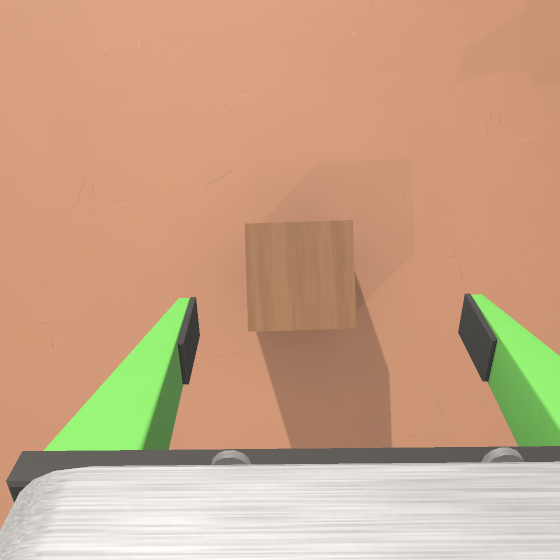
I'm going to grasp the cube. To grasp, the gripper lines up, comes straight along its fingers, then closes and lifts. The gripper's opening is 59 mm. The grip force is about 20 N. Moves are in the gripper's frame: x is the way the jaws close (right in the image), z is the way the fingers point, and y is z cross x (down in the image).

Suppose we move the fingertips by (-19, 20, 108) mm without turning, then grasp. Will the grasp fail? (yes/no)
yes

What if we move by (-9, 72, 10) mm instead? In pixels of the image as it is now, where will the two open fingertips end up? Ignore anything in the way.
(193, 496) and (386, 494)

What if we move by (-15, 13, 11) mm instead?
(150, 335) and (382, 332)

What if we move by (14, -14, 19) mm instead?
(259, 224) and (503, 221)

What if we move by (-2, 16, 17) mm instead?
(205, 332) and (427, 330)

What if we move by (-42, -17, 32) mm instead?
(48, 196) and (273, 193)

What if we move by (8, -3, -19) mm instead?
(222, 356) and (531, 353)
